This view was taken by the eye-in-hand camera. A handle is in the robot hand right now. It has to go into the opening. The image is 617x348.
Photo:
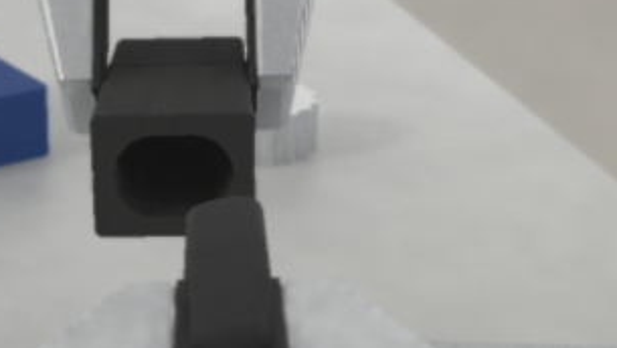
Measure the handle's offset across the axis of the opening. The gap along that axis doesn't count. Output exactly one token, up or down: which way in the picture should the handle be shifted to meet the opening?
down

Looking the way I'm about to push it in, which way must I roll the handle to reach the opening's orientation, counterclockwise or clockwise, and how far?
Clockwise, 9.7°.

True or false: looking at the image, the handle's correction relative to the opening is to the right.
False
